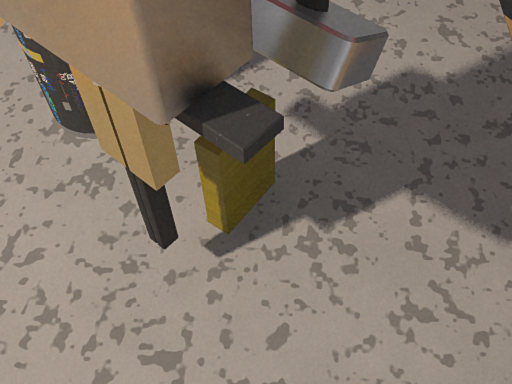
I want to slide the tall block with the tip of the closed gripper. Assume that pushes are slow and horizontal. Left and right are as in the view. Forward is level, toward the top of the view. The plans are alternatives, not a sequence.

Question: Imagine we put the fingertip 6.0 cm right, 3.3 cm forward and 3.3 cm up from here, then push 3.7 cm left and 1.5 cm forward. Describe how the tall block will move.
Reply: It starts to tip over.

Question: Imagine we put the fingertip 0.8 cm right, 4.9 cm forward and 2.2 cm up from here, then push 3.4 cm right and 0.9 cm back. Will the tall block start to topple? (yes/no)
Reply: yes
